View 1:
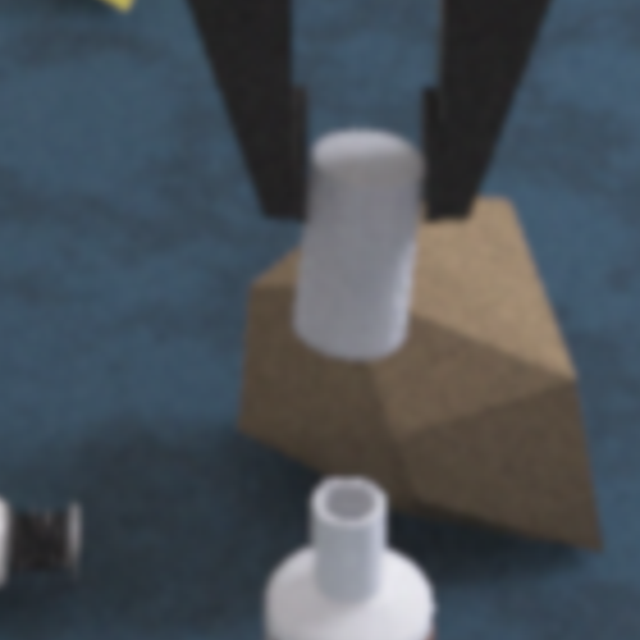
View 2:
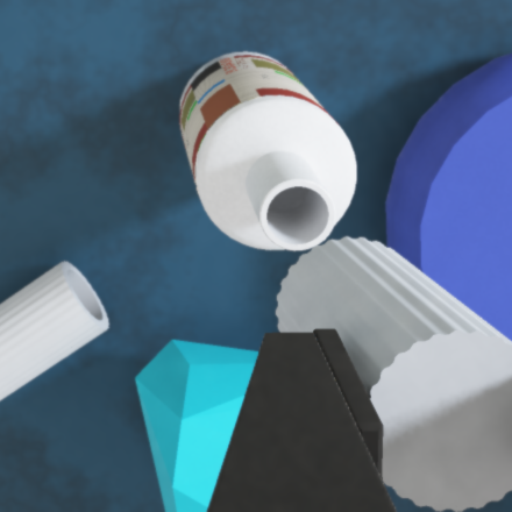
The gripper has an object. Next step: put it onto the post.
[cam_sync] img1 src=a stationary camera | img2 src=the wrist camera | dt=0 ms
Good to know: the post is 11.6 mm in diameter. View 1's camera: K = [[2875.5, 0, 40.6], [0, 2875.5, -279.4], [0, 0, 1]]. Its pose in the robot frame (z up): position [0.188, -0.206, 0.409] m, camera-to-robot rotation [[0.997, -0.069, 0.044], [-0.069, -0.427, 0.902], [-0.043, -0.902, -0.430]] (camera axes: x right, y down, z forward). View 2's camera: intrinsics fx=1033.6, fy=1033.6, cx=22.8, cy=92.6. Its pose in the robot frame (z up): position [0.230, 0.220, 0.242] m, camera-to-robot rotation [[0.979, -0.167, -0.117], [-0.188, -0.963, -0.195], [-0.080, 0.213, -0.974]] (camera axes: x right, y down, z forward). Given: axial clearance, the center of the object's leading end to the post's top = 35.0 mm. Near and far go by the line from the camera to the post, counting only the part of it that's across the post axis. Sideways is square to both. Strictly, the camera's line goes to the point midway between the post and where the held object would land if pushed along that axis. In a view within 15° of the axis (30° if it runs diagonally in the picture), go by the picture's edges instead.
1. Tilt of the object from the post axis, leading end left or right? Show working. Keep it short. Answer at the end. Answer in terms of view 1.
Leading end at (348, 327)
30 mm back along its center line: (368, 164)
If it were straight, that would be at (349, 170)
The difference has a component of 19.1 px right
At about 6.47 px/mm, that's 19.1 / 6.47 = 3.0 mm
Its back end leans asin(3.0 / 30) = 6° that way, so its leading end points left
Final answer: left
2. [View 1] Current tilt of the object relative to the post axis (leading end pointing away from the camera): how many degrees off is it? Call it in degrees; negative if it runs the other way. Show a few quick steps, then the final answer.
Leading end at (348, 327)
30 mm back along its center line: (368, 164)
If it were straight, that would be at (349, 170)
The difference has a component of 8.3 px away from the camera
At about 3.68 px/mm, that's 8.3 / 3.68 = 2.3 mm
Its back end leans asin(2.3 / 30) = 4° that way, so its leading end points towards the camera
Final answer: -4
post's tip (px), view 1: (349, 501)
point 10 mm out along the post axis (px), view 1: (349, 453)
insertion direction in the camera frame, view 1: [0.04, 0.90, 0.43]
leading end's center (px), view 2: (347, 307)
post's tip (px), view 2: (297, 215)
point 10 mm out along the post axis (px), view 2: (310, 238)
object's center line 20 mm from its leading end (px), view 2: (412, 374)
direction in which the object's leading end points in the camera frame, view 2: [-0.02, -0.14, 0.99]
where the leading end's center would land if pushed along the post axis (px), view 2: (296, 213)
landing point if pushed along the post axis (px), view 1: (348, 499)
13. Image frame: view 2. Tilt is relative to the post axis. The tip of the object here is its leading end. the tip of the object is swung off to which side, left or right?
left
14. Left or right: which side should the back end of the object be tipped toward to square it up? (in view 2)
Left
